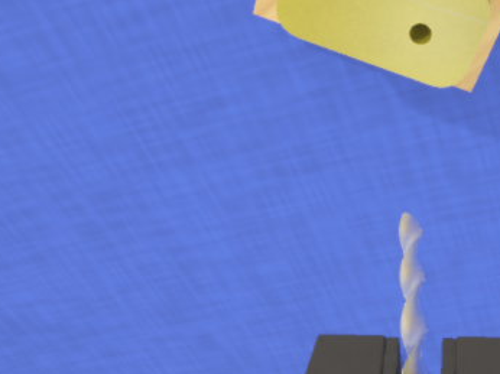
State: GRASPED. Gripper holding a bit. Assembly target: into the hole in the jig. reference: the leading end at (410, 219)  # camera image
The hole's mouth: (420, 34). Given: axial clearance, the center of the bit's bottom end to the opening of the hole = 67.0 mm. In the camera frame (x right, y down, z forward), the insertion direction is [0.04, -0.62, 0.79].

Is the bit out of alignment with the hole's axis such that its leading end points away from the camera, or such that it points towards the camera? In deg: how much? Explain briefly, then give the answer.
If it were straight, the bit would be seen about 39° from end-on
It's seen about 43° from end-on
Its rear end leans 43 - 39 = 4° away from the camera, so its leading end points towards the camera
So: 4 deg towards

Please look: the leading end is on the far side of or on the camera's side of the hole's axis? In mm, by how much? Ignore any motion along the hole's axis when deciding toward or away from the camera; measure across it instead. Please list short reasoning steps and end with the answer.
Leading end at (410, 219), hole at (420, 34)
Gap along the axis ≈ 67.0 mm
Pushed straight in, it lands at (427, 32)
Its miss has a component of 2.3 px towards the camera
Scale that way ≈ 4.24 px/mm
Offset = 2.3 / 4.24 = 0.5 mm
So: 0.5 mm to the camera's side

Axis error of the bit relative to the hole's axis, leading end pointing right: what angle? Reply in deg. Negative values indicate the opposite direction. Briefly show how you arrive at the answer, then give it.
Leading end at (410, 219)
20 mm back along its center line: (413, 328)
If it were straight, that would be at (400, 320)
The difference has a component of 14.0 px right
At about 8.01 px/mm, that's 14.0 / 8.01 = 1.7 mm
Its rear end leans asin(1.7 / 20) = 5° that way, so its leading end points left
So: -5

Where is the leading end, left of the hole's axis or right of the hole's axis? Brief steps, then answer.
Leading end at (410, 219), hole at (420, 34)
Gap along the axis ≈ 67.0 mm
Pushed straight in, it lands at (427, 32)
Its miss has a component of 6.8 px right
Scale that way ≈ 4.48 px/mm
Offset = 6.8 / 4.48 = 1.5 mm
So: right
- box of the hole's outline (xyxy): [409, 23, 431, 44]
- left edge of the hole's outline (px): (409, 32)
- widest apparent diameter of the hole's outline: 22 px
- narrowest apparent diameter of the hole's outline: 21 px
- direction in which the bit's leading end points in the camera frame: [-0.04, -0.68, 0.73]
